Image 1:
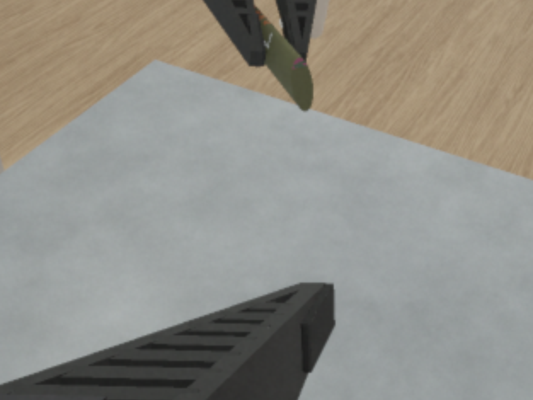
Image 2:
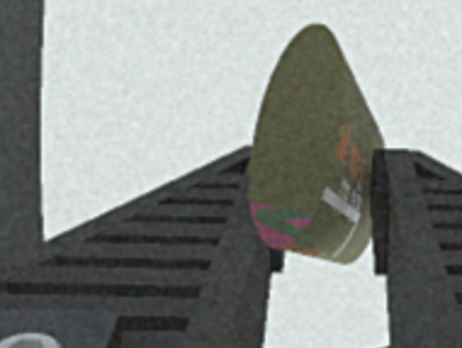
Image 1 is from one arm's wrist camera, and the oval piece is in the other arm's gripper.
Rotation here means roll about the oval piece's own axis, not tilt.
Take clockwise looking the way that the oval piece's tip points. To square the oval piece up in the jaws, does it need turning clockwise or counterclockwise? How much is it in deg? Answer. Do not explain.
10° counterclockwise
